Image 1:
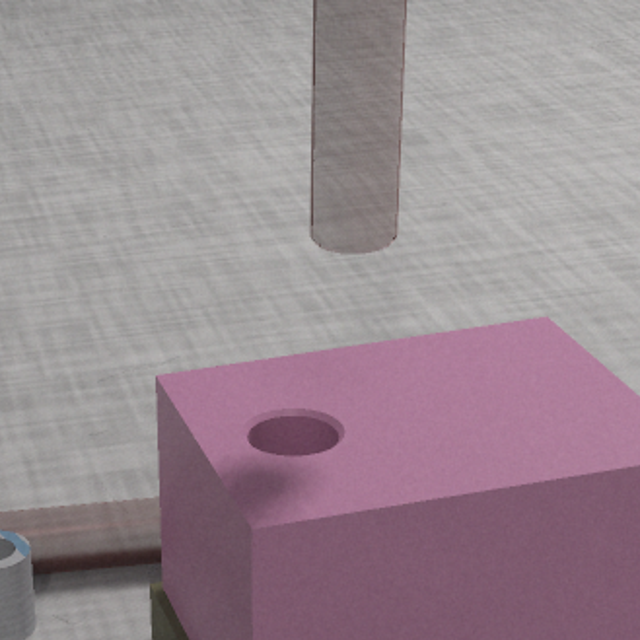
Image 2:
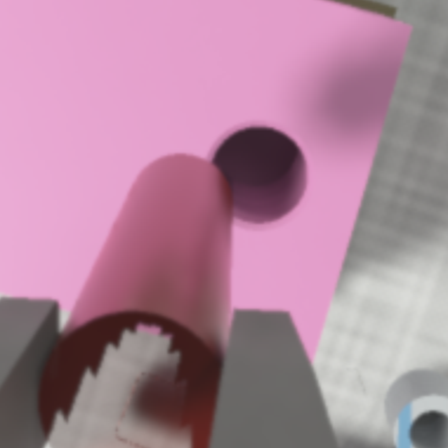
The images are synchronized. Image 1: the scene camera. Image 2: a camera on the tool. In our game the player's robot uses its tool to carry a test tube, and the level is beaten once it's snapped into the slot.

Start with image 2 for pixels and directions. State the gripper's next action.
Move the test tube 11.5 mm to the right and 0.9 mm toward the bottom of the picture. Then push it straight in.
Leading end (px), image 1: (353, 239)
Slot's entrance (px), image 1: (293, 431)
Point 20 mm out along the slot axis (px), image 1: (294, 330)
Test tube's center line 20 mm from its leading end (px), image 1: (356, 126)
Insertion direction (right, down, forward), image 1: [0.07, 0.86, 0.51]
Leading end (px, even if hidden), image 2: (181, 204)
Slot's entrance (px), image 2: (258, 175)
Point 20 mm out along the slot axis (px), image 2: (260, 194)
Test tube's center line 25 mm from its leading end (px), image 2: (173, 236)
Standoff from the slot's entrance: 34.4 mm
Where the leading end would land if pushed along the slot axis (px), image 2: (189, 170)
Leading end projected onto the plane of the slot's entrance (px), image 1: (348, 416)
